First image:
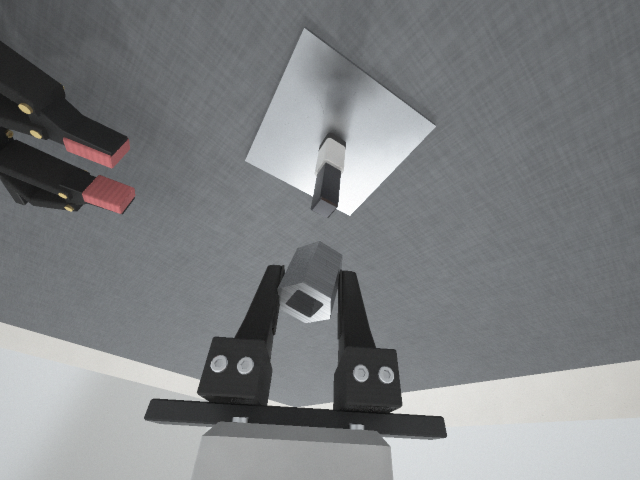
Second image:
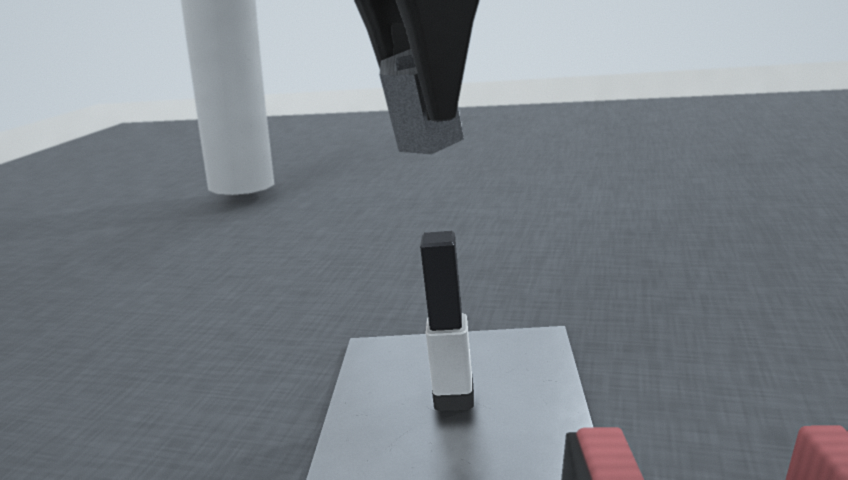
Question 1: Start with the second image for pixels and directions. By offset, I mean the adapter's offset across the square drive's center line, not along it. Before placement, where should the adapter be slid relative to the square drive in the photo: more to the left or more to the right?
It should be slid more to the left.
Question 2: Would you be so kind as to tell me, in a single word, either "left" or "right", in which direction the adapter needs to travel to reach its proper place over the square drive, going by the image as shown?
left
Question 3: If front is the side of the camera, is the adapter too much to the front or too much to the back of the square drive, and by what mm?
Too much to the back, 2 mm.
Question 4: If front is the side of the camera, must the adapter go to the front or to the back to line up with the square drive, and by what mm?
To the front, 2 mm.
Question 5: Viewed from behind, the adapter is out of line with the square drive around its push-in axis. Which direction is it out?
Counterclockwise
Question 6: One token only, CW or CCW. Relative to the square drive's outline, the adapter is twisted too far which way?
CCW
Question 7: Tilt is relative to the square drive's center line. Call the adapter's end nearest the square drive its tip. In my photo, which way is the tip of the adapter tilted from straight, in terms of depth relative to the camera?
Away from the camera
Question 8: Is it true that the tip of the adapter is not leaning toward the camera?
Yes
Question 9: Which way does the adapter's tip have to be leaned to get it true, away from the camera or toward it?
Toward
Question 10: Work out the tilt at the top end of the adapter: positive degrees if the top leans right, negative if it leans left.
-6°
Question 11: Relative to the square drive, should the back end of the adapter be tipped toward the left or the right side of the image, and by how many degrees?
Toward the right side, 6 degrees
